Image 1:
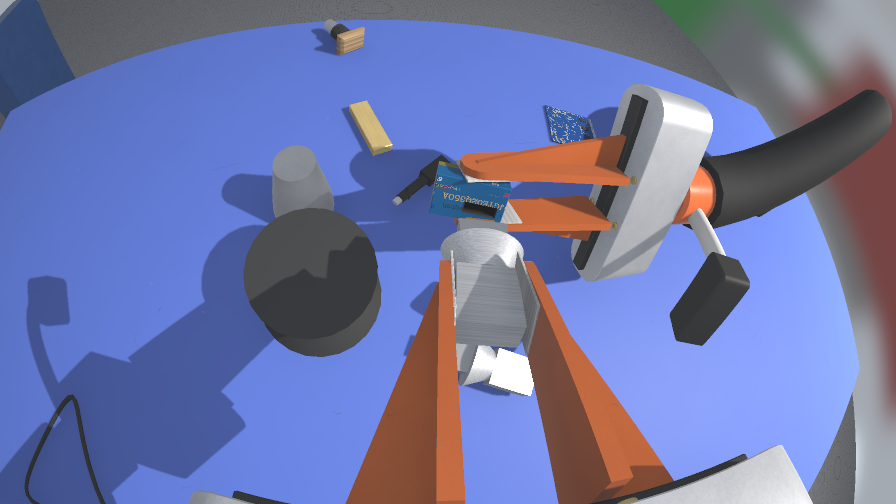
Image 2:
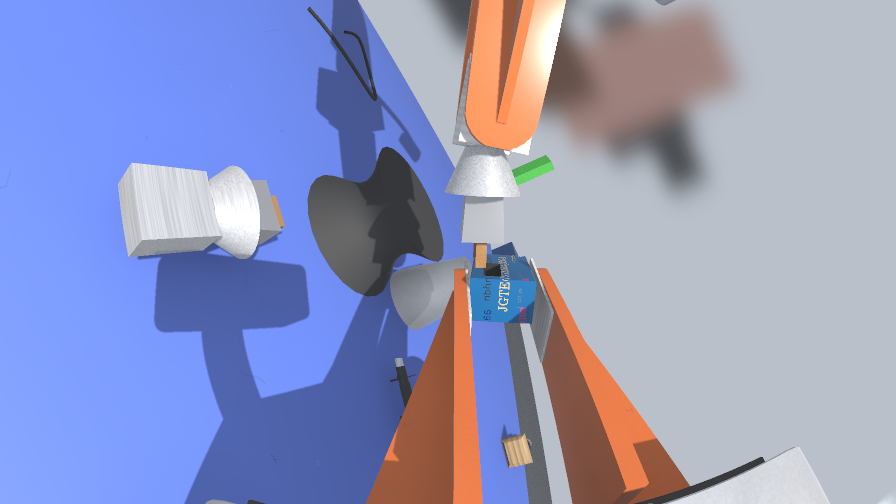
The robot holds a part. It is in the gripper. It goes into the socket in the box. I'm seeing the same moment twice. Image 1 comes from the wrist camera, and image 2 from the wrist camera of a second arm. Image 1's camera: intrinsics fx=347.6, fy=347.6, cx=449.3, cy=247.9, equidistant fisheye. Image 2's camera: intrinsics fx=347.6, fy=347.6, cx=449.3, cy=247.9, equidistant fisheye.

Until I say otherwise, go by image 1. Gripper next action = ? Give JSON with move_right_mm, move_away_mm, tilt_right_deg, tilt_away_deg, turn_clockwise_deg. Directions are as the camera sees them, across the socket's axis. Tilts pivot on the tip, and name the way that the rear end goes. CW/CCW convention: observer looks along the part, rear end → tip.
{"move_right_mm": 0.2, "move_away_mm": -5.3, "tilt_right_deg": 0, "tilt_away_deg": 0, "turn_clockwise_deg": 6}

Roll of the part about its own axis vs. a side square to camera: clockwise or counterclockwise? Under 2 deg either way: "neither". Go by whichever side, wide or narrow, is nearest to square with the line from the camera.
clockwise
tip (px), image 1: (479, 221)
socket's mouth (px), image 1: (479, 210)
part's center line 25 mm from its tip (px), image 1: (482, 251)
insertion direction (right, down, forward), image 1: [0.02, -0.61, 0.79]
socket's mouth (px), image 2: (492, 269)
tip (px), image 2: (479, 262)
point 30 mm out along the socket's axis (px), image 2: (496, 189)
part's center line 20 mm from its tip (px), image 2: (481, 209)
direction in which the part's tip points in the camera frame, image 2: [-0.03, 0.98, 0.22]
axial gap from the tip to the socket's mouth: 3 mm
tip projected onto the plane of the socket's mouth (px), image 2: (478, 269)
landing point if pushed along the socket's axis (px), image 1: (479, 218)
